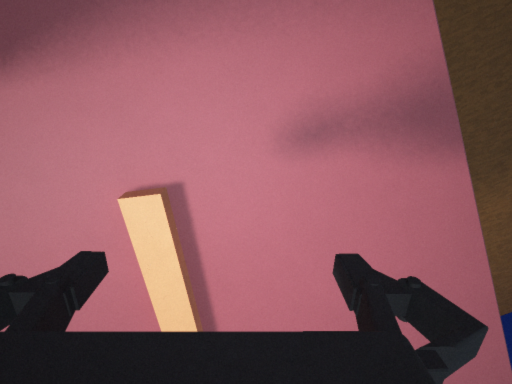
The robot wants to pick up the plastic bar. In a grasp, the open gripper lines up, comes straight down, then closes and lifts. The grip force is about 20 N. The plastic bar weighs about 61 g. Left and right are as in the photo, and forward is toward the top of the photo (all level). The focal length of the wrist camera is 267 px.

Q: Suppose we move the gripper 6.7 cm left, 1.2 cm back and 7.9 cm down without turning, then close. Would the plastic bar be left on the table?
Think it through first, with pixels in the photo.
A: Open fingertips: [70, 209] and [207, 211]
Their height above the table: 1.7 cm
Way in: clear.
Between the pads: nothing. They close 0.3 cm short of it.
Answer: Yes

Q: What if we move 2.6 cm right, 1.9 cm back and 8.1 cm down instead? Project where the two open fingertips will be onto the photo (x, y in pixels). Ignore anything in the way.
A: [203, 215] and [333, 217]

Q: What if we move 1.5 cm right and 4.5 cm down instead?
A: [171, 214] and [335, 216]

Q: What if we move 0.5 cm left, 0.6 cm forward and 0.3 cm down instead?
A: [95, 246] and [322, 249]

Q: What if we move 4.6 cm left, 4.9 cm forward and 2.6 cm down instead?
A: [8, 135] and [227, 140]
